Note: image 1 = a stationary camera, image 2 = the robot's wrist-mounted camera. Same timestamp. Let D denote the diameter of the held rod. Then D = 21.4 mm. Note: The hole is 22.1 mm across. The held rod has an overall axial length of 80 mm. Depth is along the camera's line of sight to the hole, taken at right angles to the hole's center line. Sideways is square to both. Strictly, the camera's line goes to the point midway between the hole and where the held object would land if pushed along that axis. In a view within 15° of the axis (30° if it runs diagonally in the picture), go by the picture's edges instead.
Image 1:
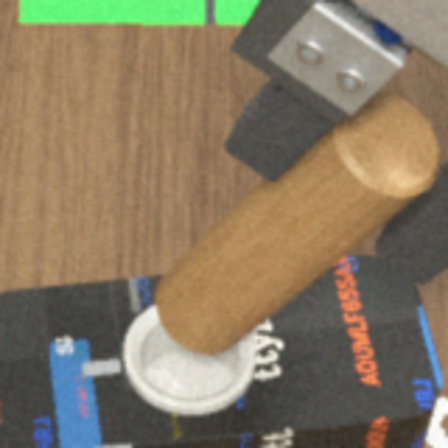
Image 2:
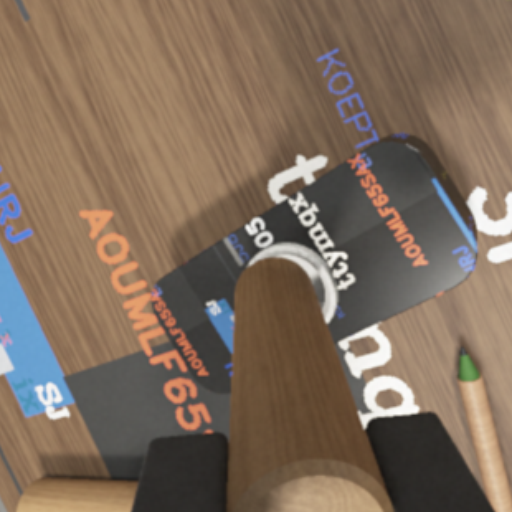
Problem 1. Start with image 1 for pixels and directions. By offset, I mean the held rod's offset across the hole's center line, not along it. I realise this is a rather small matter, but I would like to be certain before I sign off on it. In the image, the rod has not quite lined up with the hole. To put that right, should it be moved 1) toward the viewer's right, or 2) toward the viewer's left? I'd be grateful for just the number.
2

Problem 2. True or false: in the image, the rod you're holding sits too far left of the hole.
False

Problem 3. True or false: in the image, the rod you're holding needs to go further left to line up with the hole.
True

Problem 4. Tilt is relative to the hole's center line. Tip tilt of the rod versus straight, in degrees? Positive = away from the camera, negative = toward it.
+9°

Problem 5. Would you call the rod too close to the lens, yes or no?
No

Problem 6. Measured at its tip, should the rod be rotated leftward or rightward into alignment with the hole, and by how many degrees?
Rightward, 23°
